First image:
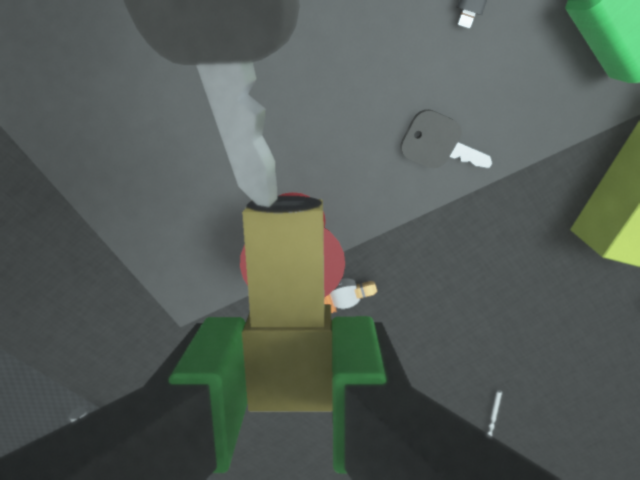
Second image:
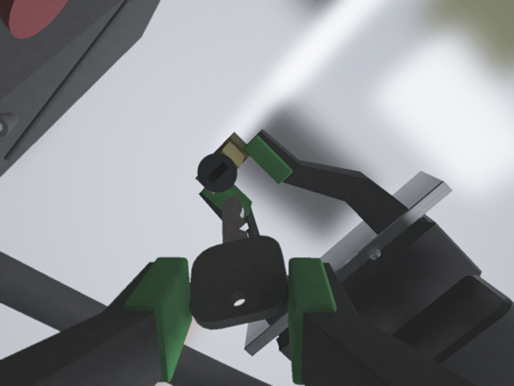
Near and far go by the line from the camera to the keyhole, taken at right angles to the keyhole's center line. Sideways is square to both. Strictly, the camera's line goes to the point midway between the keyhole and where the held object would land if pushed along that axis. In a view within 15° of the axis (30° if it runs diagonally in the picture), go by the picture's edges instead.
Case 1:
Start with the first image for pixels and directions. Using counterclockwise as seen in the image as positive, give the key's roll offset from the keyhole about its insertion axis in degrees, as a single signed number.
-31

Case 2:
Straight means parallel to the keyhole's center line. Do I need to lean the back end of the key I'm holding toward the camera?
No.

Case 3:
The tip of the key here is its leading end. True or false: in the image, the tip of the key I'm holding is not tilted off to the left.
True

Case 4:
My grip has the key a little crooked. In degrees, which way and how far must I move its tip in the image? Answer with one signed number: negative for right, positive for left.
12°

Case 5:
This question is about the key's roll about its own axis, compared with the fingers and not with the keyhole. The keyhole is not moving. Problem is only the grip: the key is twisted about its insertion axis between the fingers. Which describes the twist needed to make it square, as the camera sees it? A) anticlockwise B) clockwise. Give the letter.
B

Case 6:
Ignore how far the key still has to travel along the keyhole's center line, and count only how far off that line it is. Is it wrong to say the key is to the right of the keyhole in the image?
Yes

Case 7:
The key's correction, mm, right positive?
3.0 mm

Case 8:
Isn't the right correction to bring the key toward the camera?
No
